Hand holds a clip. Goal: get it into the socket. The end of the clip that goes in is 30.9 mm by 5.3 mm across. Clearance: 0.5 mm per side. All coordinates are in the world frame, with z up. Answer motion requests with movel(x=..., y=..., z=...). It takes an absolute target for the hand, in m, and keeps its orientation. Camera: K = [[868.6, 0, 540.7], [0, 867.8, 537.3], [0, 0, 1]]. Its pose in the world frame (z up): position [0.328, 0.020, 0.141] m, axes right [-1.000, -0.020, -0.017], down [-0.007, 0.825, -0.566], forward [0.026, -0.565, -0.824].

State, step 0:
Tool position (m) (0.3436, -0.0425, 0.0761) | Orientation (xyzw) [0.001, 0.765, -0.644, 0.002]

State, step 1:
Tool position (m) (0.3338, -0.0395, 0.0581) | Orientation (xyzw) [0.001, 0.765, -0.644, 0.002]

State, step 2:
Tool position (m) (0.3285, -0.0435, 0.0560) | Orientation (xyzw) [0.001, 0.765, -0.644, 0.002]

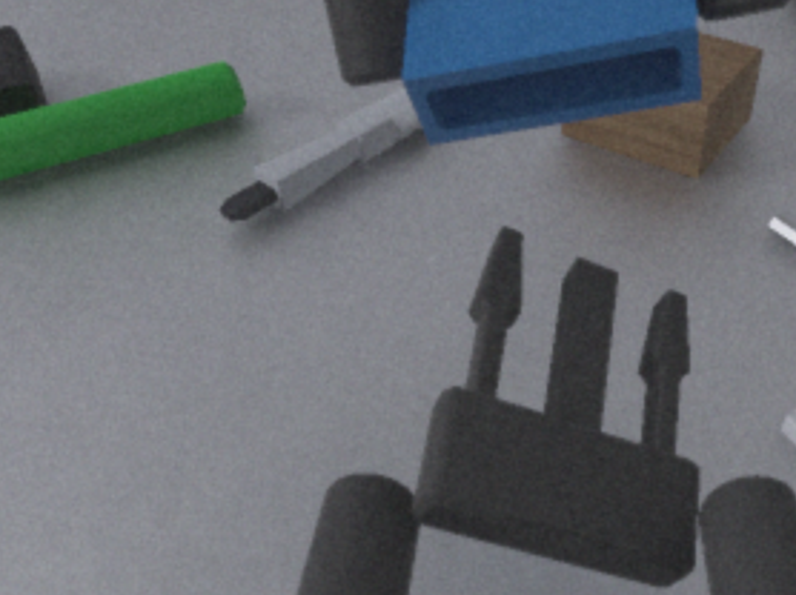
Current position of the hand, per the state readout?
(0.3285, -0.0435, 0.0560)

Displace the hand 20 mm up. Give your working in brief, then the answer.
Now at (0.3285, -0.0435, 0.0560)
Move by (0.0000, 0.0000, 0.0200)
x: 0.3285 + 0.0000 = 0.3285
y: -0.0435 + 0.0000 = -0.0435
z: 0.0560 + 0.0200 = 0.0760
Final answer: movel(x=0.3285, y=-0.0435, z=0.0760)

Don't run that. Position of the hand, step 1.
(0.3338, -0.0395, 0.0581)

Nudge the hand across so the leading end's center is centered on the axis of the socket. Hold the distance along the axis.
movel(x=0.3337, y=-0.0394, z=0.0732)
